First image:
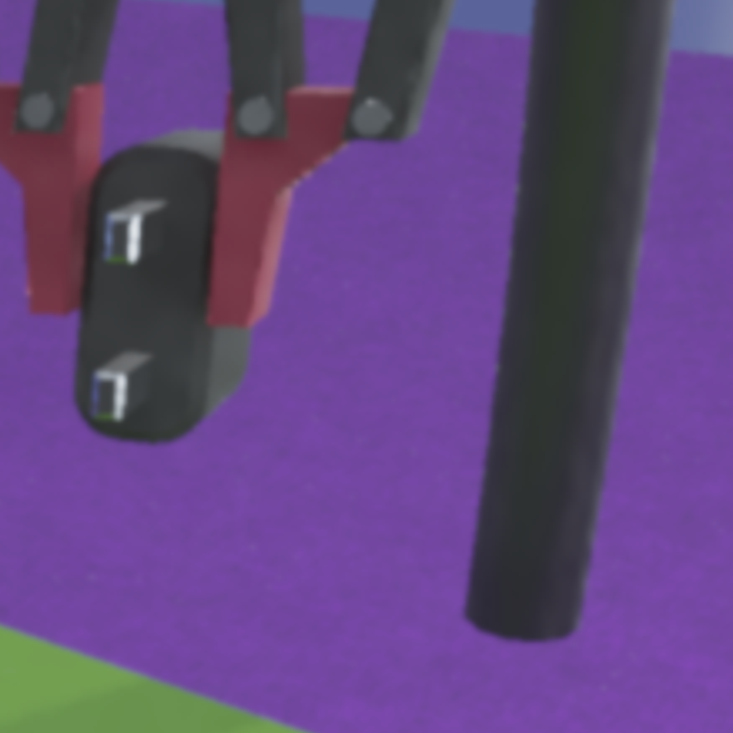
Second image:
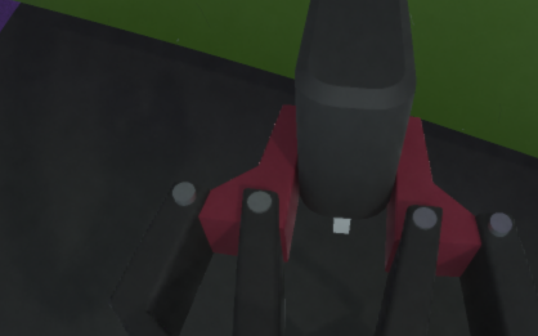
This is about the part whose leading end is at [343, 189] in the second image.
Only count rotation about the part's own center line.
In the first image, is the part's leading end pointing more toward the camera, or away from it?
toward

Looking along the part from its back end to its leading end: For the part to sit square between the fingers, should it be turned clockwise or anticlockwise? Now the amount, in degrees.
1 degree clockwise

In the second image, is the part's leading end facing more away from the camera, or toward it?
away
